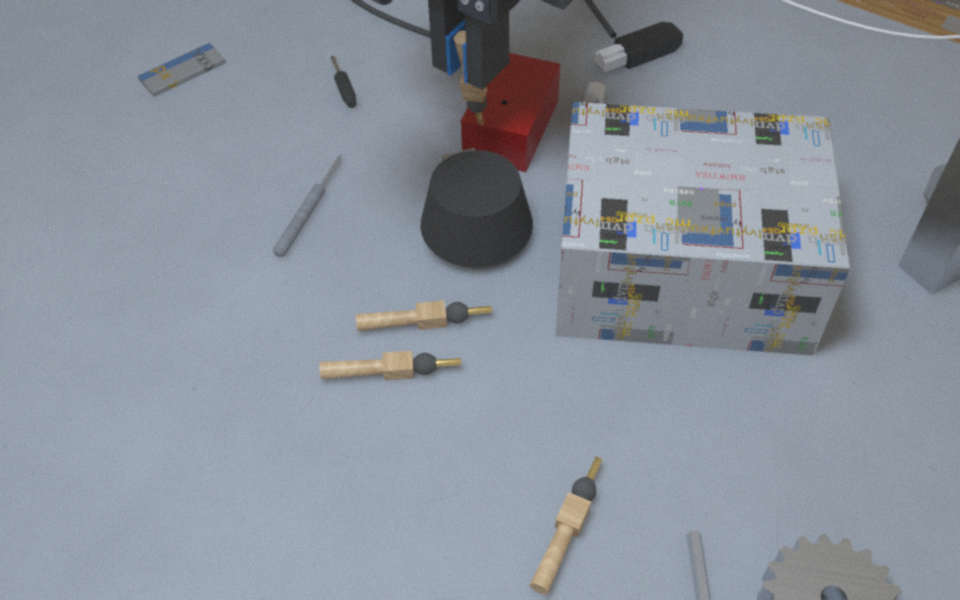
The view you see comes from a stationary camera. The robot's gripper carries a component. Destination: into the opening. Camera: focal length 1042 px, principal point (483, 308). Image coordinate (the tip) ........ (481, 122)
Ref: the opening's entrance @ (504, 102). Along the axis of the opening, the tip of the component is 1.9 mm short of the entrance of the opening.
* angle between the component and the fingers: 10°
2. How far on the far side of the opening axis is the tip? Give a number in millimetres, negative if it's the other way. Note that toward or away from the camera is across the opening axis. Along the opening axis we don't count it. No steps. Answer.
-17.3
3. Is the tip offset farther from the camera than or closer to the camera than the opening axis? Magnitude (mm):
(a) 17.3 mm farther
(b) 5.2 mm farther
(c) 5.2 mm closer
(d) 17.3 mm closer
d
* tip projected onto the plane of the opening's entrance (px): (481, 125)
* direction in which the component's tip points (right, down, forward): [0.13, 0.46, 0.88]
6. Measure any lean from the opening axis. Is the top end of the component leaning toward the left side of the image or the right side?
Left side
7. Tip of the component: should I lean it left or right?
Left.
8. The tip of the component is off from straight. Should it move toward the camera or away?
toward
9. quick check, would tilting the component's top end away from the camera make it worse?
no
